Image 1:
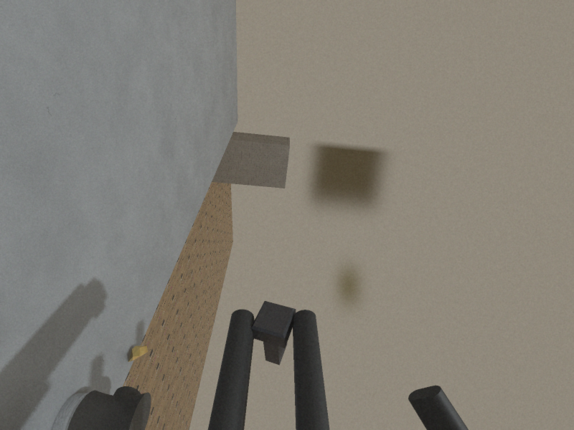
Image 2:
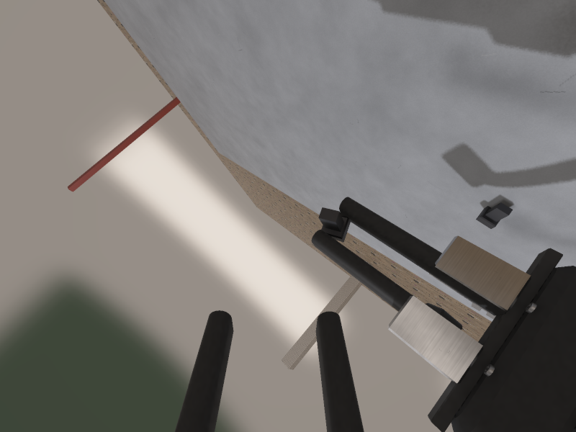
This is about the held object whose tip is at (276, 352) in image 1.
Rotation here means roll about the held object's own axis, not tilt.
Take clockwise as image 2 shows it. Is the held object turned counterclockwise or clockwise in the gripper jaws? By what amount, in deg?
20° counterclockwise

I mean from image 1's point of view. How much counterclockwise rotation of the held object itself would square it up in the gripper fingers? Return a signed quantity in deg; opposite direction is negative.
20

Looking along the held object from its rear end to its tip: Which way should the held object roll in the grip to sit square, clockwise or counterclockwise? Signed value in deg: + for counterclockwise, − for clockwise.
20

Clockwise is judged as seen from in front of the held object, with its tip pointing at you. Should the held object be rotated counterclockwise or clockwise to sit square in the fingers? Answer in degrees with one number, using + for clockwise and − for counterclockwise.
20

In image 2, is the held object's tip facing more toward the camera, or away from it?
toward
